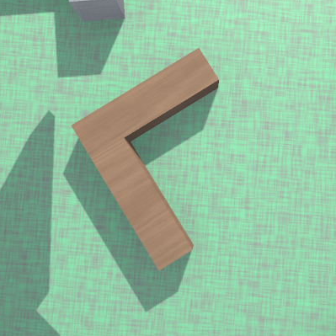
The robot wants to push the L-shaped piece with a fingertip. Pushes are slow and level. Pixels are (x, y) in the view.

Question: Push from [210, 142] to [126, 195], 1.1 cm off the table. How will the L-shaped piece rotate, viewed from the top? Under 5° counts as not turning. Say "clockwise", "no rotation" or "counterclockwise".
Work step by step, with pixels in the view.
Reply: In the view, it goes mostly left.
The center of mass is at [146, 150].
The push's line passes below the center of mass.
Pushing left, below the center of mass, turns it clockwise.
Answer: clockwise
